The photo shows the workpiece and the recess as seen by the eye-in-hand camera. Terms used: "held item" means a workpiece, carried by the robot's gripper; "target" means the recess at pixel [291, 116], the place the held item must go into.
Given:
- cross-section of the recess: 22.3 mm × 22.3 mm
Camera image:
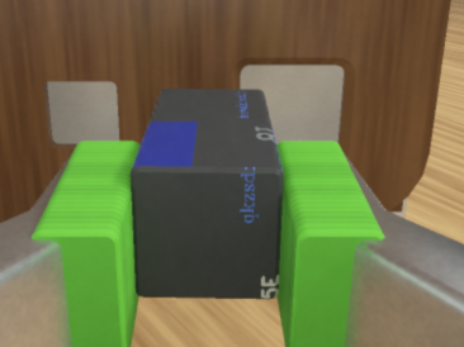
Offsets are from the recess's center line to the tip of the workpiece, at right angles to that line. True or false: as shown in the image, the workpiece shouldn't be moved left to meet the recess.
True
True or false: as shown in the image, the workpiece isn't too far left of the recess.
False
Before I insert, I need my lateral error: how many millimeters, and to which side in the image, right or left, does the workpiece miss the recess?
17 mm, left
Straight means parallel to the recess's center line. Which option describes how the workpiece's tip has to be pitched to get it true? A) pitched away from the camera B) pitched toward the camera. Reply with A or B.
B
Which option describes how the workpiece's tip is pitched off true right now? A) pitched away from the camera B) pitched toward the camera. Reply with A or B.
A
